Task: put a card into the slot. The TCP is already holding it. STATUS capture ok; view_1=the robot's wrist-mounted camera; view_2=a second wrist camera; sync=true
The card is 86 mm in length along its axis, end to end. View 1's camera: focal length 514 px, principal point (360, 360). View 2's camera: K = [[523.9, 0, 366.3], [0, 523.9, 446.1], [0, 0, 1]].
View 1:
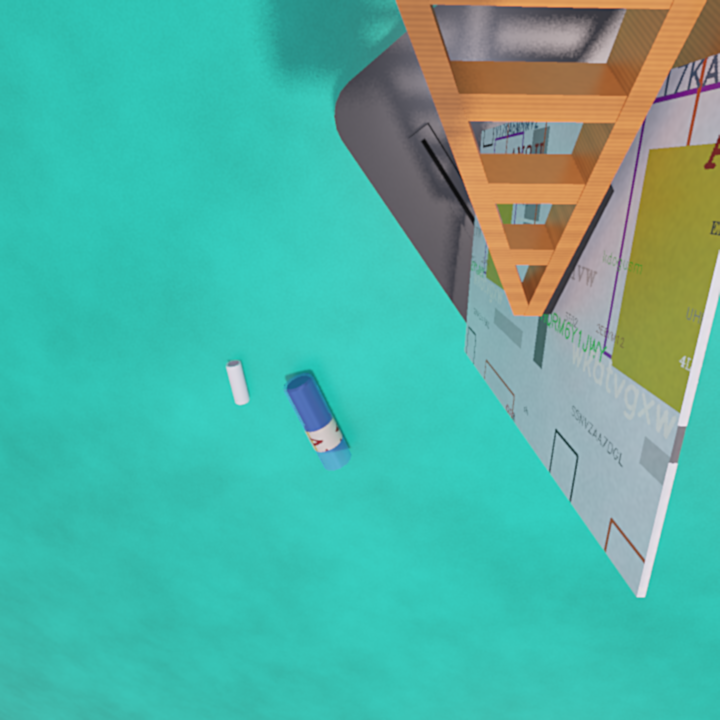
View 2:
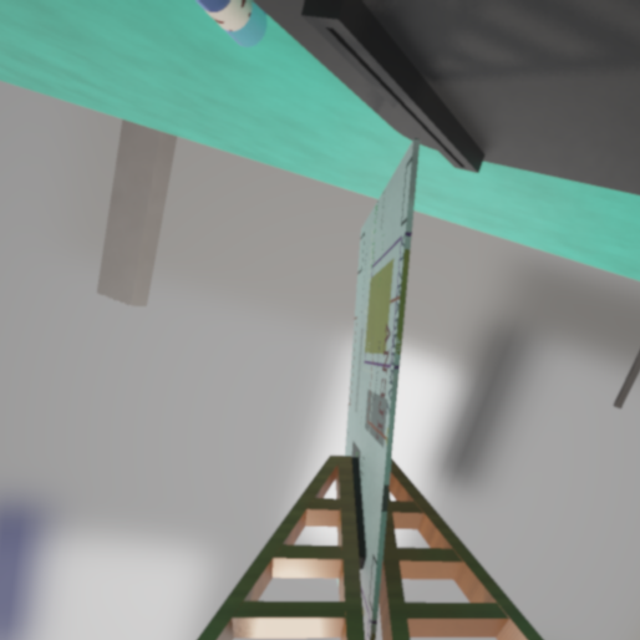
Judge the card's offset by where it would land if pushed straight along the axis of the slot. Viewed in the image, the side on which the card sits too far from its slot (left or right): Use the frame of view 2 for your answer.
Left

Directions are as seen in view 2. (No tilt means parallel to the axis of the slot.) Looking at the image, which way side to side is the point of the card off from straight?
Left

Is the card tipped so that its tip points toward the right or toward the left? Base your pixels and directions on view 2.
Its tip points toward the left.

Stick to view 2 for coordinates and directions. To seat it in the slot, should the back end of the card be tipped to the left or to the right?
left

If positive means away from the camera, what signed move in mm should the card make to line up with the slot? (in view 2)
-1.5 mm

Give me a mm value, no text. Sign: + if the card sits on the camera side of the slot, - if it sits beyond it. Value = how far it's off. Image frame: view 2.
-1.5

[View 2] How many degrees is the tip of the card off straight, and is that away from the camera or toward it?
9°, away from the camera

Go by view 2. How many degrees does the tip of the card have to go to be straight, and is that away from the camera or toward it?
9°, toward the camera
